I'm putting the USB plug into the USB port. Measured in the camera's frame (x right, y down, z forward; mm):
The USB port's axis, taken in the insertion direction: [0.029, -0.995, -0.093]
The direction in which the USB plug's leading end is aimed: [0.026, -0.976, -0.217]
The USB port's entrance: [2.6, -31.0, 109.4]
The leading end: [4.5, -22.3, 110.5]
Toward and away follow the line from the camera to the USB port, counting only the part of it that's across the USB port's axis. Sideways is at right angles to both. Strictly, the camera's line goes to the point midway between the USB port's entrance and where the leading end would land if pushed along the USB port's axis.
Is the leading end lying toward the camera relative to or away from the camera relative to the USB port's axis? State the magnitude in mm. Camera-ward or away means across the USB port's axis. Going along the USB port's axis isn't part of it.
0 mm

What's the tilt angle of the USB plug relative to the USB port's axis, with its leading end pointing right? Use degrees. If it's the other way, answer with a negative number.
0

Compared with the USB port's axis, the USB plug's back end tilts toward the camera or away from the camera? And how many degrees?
away, 7°

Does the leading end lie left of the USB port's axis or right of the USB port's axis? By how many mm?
right, 2 mm
